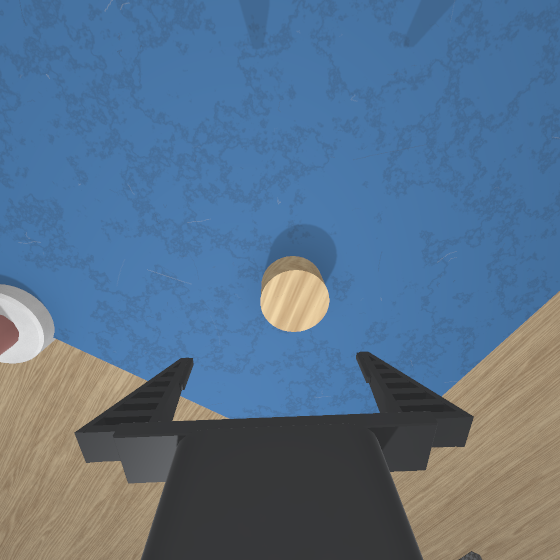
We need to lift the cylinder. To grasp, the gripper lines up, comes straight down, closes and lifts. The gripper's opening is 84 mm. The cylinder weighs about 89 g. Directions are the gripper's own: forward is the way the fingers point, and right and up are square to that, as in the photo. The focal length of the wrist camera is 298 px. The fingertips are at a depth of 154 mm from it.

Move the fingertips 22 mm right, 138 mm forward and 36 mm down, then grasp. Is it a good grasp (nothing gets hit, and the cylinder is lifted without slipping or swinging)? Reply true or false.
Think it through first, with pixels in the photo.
Open fingertips: [252, 301] and [337, 298]
Their height above the table: 36 mm
Way in: clear.
The fingers overlap it by 6 mm from their tips.
Width at the pads: 66 mm
Once gripped, the pads press on it head-on.
Weight: about 89 g
Center of mass: [293, 293], 1 mm horizontally from the middle of where it's gripped
The pads can hold that.
Answer: true

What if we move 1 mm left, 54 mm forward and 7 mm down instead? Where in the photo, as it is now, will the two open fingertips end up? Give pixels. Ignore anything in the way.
[212, 320] and [333, 316]

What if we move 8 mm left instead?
[177, 361] and [339, 355]
